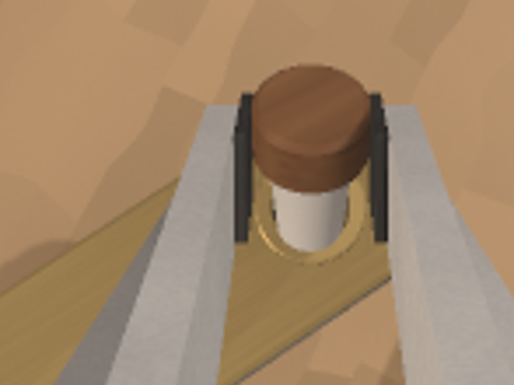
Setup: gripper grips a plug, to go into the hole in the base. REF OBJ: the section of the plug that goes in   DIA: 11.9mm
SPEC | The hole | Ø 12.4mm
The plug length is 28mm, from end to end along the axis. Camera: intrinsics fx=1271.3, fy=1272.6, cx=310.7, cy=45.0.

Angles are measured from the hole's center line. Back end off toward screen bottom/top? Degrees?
Toward screen top, 29.7°
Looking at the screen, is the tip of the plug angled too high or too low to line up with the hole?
Too low
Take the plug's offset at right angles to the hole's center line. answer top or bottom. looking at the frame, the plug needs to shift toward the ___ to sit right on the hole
top
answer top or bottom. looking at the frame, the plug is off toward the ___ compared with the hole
bottom
